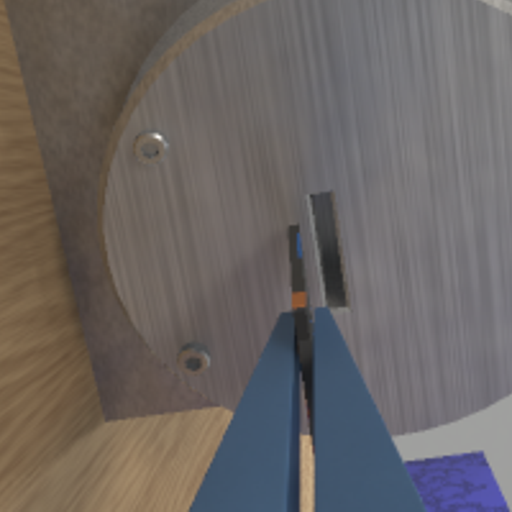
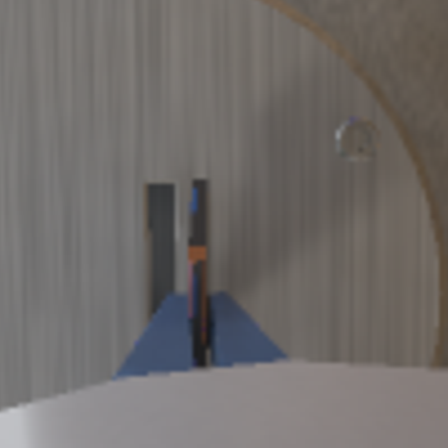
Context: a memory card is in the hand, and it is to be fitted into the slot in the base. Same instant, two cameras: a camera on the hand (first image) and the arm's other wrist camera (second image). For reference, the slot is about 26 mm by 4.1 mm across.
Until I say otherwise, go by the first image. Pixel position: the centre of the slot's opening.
(329, 254)
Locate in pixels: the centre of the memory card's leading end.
(302, 289)
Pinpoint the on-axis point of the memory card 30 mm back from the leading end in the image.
(310, 382)
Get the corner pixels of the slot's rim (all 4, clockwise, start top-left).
(310, 197), (331, 194), (347, 309), (327, 312)
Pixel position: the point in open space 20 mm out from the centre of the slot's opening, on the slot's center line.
(336, 336)
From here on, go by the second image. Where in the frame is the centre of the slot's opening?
(163, 269)
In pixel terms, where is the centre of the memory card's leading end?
(201, 255)
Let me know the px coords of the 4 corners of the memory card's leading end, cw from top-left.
(193, 177), (207, 177), (209, 329), (195, 329)
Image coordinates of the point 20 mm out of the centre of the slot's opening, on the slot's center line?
(164, 283)
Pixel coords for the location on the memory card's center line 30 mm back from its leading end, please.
(198, 341)
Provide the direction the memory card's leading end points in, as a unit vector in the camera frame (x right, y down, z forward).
[0.03, -0.40, 0.91]
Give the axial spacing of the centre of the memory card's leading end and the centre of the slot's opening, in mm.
5.5 mm
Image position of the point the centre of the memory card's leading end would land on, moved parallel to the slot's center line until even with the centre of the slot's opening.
(200, 252)
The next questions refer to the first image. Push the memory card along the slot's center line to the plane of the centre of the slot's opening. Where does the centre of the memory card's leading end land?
(301, 269)
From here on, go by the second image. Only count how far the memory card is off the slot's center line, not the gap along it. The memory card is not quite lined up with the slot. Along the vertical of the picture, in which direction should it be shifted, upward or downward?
Downward
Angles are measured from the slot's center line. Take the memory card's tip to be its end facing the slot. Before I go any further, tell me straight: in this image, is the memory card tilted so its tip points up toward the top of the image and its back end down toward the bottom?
Yes
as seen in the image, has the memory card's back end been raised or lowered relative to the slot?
it's been lowered.
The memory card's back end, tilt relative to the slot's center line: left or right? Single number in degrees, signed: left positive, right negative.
+2.7
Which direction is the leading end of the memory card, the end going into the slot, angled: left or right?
right
